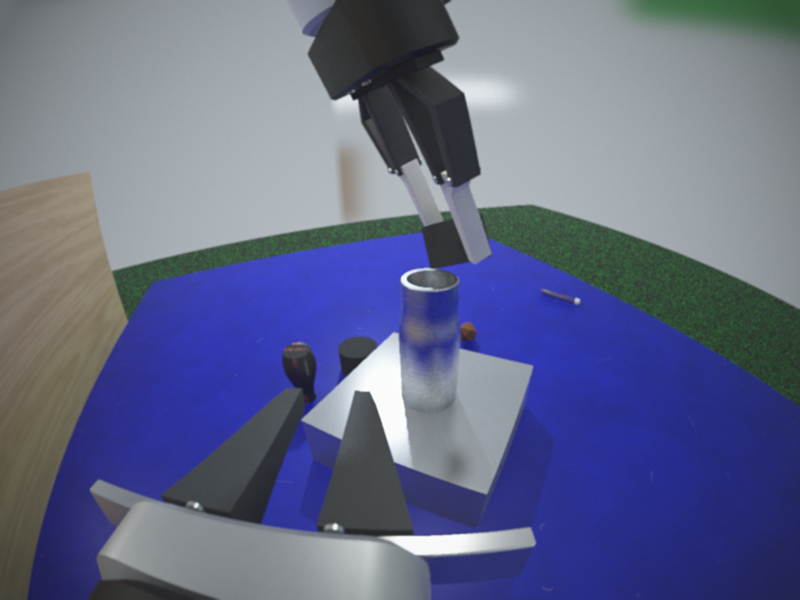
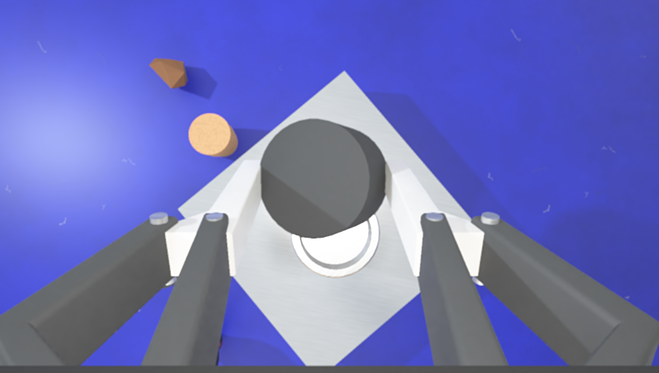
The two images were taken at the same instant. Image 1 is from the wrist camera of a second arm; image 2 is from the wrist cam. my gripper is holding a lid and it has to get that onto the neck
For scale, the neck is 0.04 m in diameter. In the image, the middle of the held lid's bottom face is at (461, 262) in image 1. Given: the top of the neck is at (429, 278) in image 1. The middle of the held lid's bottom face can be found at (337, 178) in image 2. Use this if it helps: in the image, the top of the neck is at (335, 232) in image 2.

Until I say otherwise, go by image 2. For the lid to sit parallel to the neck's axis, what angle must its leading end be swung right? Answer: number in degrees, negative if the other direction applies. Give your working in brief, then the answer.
Leading end at (337, 178)
20 mm back along its center line: (320, 178)
If it were straight, that would be at (339, 175)
The difference has a component of 19.2 px left
At about 2.6 px/mm, that's 19.2 / 2.6 = 7.4 mm
Its rear end leans asin(7.4 / 20) = 22° that way, so its leading end points right
=> -22
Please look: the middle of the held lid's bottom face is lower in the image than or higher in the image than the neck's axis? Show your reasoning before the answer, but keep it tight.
Leading end at (337, 178), neck at (335, 232)
Gap along the axis ≈ 8.3 mm
Pushed straight on, it lands at (337, 179)
Its miss has a component of 53.6 px up in the image
Scale that way ≈ 2.24 px/mm
Offset = 53.6 / 2.24 = 23.9 mm
=> higher
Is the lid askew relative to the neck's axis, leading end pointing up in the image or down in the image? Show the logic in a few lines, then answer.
Leading end at (337, 178)
20 mm back along its center line: (320, 178)
If it were straight, that would be at (339, 175)
The difference has a component of 3.3 px down in the image
At about 2.6 px/mm, that's 3.3 / 2.6 = 1.3 mm
Its rear end leans asin(1.3 / 20) = 4° that way, so its leading end points up in the image
=> up
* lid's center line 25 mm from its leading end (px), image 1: (453, 227)
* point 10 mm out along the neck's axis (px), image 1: (429, 264)
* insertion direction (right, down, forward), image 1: [0.03, 0.90, 0.43]
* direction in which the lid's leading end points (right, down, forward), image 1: [0.22, 0.97, 0.11]
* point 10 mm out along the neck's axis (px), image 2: (336, 234)
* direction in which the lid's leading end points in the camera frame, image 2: [0.37, -0.01, 0.93]
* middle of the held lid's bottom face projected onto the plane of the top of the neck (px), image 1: (460, 273)
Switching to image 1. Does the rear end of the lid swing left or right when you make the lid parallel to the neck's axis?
right
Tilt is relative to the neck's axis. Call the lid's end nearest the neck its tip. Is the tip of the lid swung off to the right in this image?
Yes.
